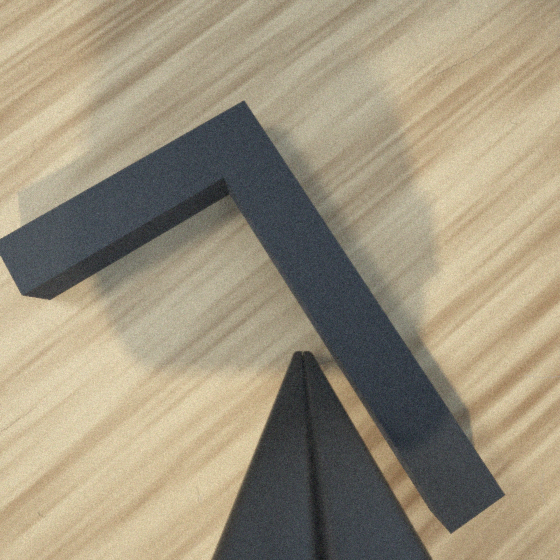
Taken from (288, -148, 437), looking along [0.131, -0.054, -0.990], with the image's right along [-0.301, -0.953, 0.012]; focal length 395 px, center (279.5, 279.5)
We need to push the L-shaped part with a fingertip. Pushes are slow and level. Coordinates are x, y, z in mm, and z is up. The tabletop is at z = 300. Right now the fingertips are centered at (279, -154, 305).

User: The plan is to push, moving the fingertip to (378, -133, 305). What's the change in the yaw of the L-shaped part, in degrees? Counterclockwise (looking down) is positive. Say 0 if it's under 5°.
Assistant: 0

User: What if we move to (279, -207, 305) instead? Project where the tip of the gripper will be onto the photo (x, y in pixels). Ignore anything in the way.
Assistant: (450, 307)
